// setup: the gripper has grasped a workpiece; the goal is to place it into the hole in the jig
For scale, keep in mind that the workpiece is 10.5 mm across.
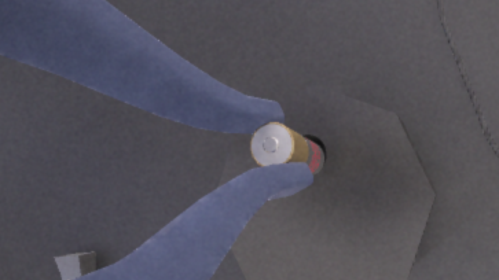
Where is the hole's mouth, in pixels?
(307, 154)
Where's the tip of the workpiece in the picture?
(307, 159)
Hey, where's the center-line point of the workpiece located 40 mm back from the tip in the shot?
(275, 146)
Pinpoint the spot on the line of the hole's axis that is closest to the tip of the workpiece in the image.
(304, 154)
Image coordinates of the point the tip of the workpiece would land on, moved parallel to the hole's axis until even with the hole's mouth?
(310, 159)
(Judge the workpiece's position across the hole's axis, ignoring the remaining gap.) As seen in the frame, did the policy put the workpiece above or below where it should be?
Below
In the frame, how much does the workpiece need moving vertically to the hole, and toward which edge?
2 mm, toward the top edge
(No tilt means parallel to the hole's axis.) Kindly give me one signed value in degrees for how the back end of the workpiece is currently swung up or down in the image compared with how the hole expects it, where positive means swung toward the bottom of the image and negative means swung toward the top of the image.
-2°
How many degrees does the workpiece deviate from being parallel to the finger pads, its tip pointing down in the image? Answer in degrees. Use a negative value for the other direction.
0
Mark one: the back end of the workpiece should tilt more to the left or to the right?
left
